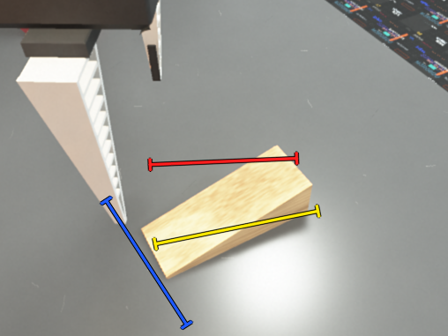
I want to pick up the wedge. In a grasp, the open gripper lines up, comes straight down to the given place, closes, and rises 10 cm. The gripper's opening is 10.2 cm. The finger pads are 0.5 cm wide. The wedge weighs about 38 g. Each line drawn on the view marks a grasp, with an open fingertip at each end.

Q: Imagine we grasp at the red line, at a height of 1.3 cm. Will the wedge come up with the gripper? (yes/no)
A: no
